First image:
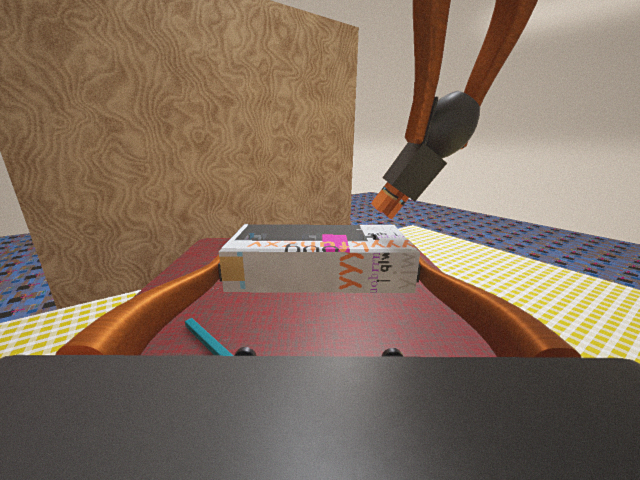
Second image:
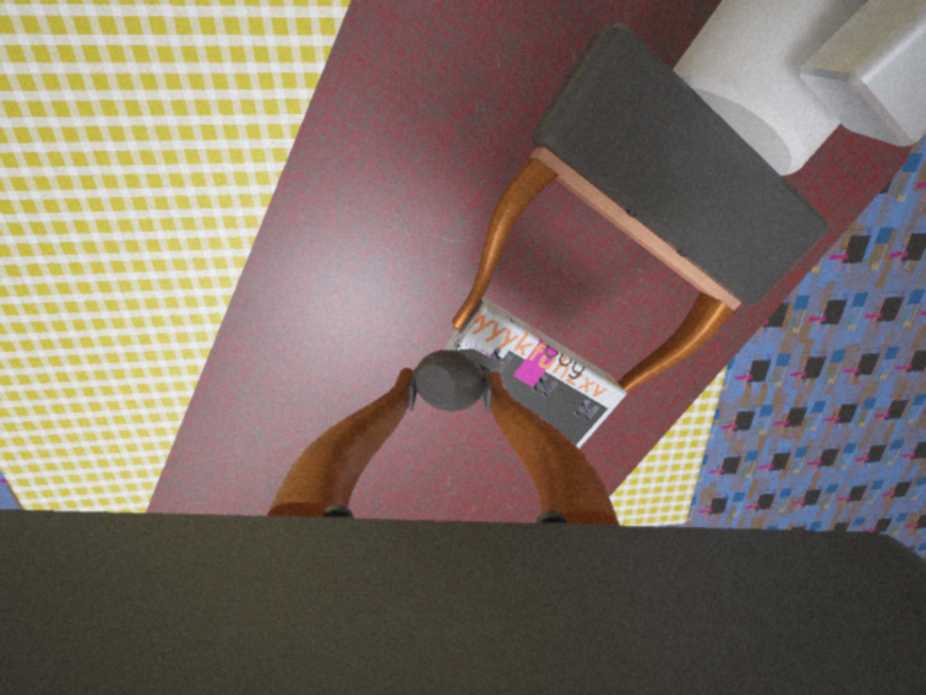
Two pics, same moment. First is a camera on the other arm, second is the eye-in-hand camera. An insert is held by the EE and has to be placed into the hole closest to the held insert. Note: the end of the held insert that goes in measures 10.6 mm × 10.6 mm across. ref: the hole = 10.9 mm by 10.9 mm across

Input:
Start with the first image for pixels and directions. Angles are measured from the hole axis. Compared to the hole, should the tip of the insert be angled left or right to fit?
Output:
Right.
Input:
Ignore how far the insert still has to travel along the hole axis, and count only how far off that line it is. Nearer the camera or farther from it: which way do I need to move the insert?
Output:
Nearer the camera.
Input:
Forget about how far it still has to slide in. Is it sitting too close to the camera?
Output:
No
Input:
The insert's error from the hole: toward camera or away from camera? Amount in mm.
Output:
Away from camera, 3 mm.
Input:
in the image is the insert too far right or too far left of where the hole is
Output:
too far right
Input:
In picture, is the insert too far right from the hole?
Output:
Yes
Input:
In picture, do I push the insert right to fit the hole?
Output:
No
